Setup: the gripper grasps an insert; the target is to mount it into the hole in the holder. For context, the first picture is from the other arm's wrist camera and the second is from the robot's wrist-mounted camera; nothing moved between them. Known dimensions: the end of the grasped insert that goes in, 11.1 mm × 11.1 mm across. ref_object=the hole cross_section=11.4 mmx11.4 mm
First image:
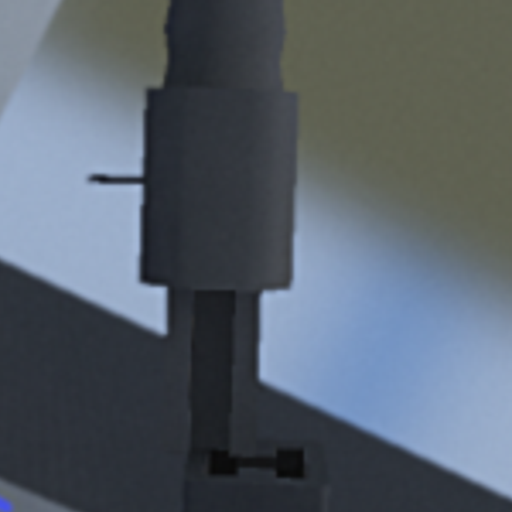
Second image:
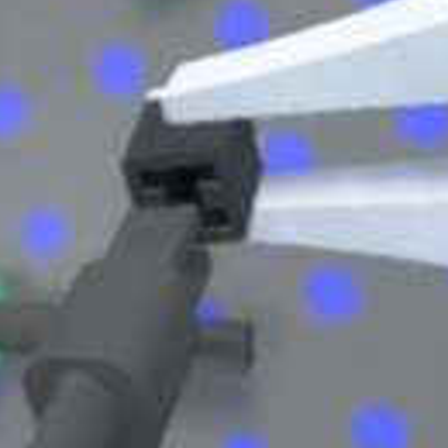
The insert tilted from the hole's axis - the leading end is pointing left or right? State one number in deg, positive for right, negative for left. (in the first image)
0
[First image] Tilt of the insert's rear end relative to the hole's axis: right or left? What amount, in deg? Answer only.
0°
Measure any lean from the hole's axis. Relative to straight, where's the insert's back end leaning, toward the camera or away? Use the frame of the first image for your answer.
It's leaning away from the camera.
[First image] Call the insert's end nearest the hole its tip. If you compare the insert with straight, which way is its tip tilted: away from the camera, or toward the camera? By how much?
Toward the camera, 5 degrees
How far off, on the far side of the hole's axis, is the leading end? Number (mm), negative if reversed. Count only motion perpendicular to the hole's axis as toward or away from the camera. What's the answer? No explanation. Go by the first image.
3.4
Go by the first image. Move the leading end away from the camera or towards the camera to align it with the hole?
towards
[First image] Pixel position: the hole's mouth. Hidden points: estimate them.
[256, 460]
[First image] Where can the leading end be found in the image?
[210, 444]
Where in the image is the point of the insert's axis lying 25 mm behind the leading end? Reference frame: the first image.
[217, 237]
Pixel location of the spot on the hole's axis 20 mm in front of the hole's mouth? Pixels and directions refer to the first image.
[262, 293]
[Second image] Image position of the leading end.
[171, 235]
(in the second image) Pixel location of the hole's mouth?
[183, 200]
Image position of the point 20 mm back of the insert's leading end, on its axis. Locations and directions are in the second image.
[136, 312]
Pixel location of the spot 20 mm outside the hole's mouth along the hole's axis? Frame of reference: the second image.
[160, 274]
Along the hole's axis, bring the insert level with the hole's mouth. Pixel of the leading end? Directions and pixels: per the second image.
[172, 233]
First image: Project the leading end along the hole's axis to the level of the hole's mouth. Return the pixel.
[210, 449]
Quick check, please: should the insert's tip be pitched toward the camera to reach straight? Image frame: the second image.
No
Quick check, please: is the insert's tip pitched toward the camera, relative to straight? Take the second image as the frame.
Yes
